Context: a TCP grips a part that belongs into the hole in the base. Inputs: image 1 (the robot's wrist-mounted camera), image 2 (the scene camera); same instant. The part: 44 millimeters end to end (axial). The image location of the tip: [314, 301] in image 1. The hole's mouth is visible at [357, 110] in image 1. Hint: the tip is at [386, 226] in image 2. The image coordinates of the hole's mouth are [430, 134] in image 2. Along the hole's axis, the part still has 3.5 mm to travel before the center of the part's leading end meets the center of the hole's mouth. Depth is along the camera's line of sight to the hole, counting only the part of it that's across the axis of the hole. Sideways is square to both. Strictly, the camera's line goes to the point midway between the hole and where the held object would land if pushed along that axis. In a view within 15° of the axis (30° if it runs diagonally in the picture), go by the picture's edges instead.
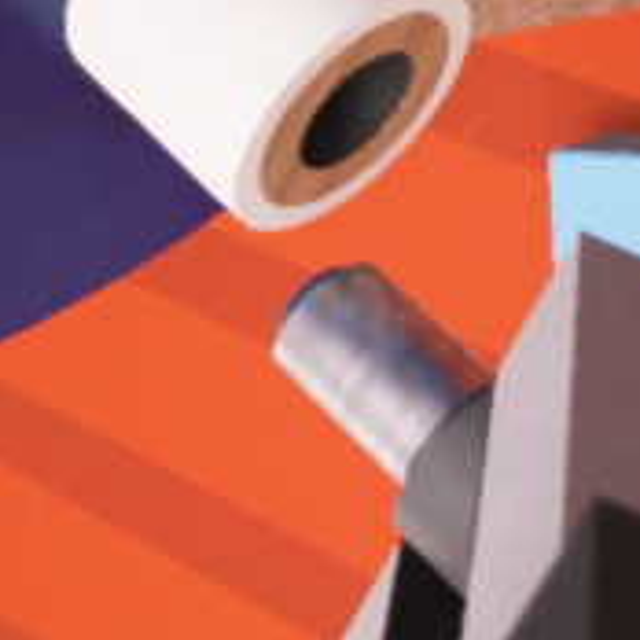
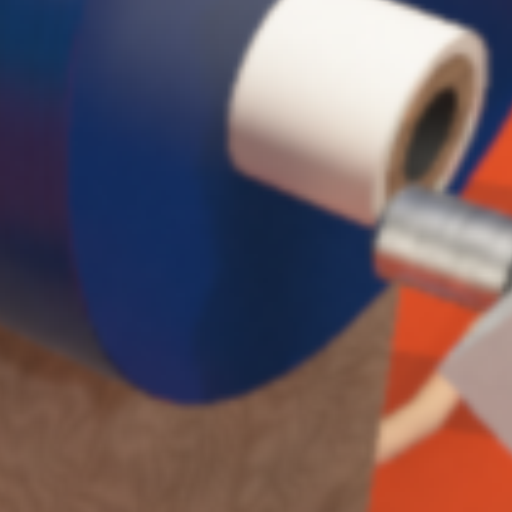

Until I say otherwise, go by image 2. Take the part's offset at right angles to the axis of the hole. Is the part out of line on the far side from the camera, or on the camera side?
On the camera side, 9.4 mm.
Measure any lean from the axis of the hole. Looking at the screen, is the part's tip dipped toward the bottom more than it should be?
Yes
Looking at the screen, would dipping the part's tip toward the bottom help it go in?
No
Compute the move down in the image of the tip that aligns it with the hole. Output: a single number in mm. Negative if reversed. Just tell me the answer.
-8.5
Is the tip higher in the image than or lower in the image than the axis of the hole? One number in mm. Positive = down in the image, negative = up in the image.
8.5
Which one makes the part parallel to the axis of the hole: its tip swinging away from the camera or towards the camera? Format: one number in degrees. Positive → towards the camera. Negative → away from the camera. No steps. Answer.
-0.5
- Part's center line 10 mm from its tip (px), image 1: [424, 406]
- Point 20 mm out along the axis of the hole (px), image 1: [597, 332]
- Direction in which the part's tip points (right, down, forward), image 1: [-0.73, -0.58, 0.35]
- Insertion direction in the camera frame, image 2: [-0.77, -0.44, 0.46]
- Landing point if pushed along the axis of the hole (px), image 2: [351, 211]
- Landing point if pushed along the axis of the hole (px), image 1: [277, 265]
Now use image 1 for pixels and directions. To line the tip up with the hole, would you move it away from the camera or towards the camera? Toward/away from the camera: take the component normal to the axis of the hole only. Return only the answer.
Towards
